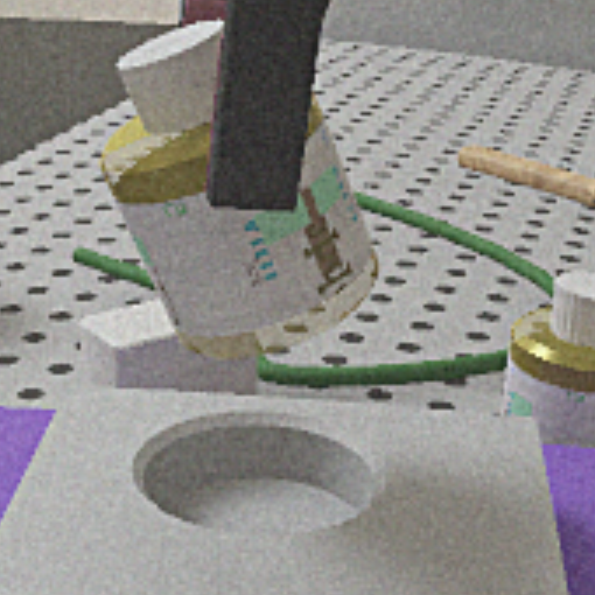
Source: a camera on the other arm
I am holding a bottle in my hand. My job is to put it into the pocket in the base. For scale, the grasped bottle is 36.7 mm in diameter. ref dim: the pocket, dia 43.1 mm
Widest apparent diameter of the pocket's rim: 233 px
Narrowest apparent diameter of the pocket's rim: 113 px
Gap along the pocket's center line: 32.5 mm
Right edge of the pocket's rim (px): (375, 472)
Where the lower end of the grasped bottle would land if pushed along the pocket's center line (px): (276, 472)
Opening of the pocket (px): (259, 467)
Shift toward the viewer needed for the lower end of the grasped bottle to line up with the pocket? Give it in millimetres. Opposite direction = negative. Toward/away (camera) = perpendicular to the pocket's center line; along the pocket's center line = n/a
-1.5
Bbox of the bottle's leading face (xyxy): [193, 260, 371, 358]
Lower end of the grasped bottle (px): (281, 307)
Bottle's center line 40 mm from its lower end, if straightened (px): (286, 79)
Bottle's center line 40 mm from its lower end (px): (193, 97)
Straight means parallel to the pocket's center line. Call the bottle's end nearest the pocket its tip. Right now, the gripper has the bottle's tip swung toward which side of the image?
Right
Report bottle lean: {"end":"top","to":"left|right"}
{"end":"top","to":"left"}
